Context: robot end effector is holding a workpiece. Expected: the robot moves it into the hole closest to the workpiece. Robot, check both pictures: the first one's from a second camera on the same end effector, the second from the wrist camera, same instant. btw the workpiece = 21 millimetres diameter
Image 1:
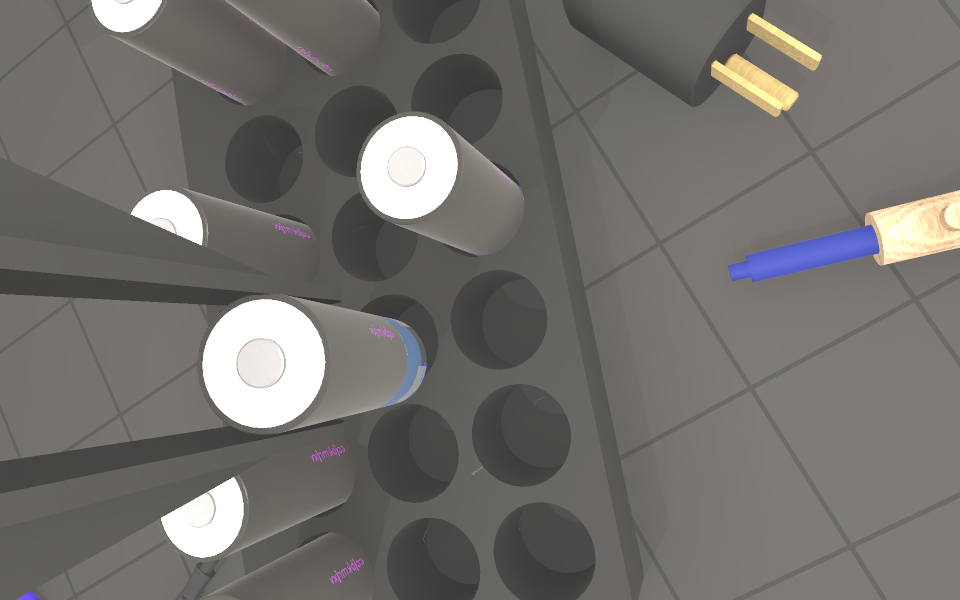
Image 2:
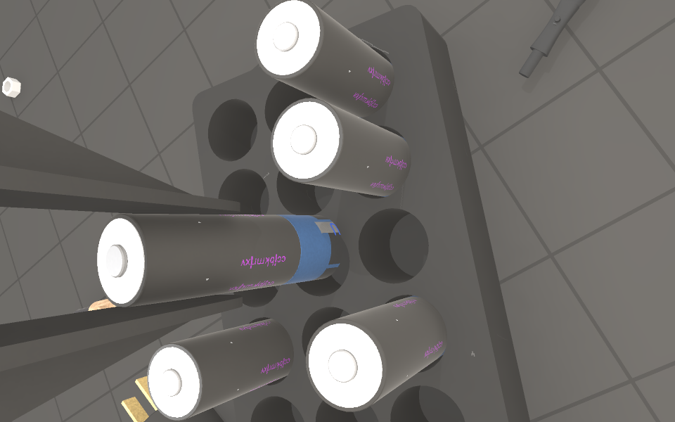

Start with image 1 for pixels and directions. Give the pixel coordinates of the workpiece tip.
x=384, y=361

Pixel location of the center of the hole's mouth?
x=392, y=342

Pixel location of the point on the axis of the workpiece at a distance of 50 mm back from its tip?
x=310, y=362

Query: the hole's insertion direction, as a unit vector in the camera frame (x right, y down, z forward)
[0.29, 0.06, 0.96]

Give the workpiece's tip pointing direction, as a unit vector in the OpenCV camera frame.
[0.13, 0.09, 0.99]

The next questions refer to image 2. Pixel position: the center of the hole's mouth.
x=318, y=261

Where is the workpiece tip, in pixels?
x=317, y=247

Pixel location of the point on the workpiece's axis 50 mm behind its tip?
x=193, y=255

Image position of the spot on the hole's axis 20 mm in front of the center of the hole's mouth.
x=285, y=263

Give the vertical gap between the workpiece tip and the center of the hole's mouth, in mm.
2 mm

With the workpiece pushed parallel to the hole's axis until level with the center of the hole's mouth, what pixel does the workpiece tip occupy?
x=321, y=246

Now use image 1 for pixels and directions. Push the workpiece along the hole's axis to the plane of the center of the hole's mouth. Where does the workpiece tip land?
x=388, y=361

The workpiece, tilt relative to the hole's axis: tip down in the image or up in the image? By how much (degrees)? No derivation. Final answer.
down, 1.1°

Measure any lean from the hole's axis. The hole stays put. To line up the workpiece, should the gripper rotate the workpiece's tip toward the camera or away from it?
Rotate the tip 9.2° toward the camera.

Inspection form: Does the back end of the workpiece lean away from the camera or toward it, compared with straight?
The back end leans 9.2° toward the camera.

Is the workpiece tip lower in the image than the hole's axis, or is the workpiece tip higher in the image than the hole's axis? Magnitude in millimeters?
lower, 5 mm

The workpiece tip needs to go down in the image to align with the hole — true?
no

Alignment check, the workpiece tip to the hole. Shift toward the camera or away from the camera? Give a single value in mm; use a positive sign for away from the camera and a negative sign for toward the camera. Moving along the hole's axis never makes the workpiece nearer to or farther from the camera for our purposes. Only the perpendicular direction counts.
-1

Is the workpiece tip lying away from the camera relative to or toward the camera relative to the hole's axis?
away

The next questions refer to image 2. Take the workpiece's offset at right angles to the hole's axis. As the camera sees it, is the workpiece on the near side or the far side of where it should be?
the near side

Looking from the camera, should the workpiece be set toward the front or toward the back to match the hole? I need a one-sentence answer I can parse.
It should be set toward the back.
